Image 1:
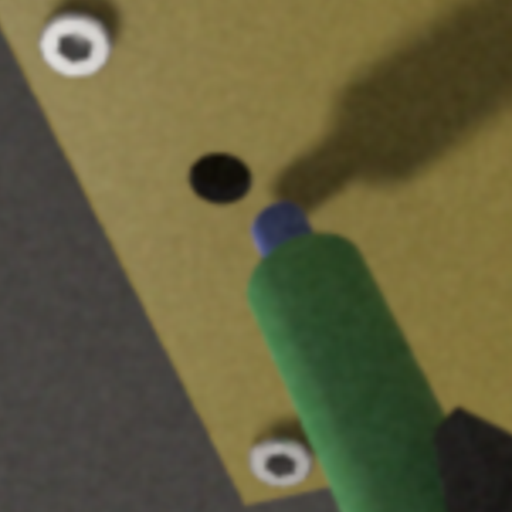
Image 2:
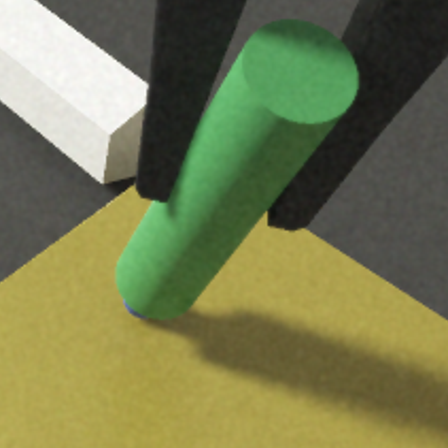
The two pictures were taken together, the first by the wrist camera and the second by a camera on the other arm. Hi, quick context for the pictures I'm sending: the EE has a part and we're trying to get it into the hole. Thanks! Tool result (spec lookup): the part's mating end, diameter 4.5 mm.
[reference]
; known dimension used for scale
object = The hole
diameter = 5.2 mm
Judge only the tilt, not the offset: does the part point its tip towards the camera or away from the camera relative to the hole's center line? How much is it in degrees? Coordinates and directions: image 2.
Away, 19°

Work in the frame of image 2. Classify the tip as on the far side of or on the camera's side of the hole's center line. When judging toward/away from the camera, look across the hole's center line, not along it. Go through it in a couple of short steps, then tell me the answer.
Image 2: tip at (142, 301), hole at (142, 275)
Image 1: tip at (277, 223), hole at (220, 178)
Let g be the gap along the axis, d the offset away from image 2's camera, and s the offset to the right in image 2
s ≈ 0.5 mm
In image 2 it looks -2.9 mm out along the axis: 0.68 g + 0.73 d = -2.9
In image 1 it looks 2.9 mm out along the axis: 0.59 g - 0.42 d - 0.69 s = 2.9
Solving: g = 1.6 mm, d = -5.5 mm
Answer: Camera's side

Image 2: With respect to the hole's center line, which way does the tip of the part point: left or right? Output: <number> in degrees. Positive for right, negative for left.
-9

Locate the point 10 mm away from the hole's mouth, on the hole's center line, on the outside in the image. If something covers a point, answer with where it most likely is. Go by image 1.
(210, 255)

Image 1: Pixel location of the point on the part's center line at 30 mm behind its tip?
(408, 491)

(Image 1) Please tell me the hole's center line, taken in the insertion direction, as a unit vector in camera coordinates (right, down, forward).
[0.10, -0.62, 0.78]

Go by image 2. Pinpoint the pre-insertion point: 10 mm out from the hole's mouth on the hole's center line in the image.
(154, 216)

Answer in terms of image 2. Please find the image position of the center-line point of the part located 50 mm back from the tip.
(287, 88)

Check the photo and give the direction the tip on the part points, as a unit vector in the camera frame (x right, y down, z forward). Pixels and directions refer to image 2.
[-0.12, 0.42, 0.90]

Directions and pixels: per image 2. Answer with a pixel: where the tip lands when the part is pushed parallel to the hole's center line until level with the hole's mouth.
(140, 310)

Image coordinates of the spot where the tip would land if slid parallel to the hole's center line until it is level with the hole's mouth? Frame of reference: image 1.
(278, 210)

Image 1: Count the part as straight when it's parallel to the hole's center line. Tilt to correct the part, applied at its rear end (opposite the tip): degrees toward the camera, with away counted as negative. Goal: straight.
2°

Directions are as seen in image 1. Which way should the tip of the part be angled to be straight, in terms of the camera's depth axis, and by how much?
Away from the camera, 2°
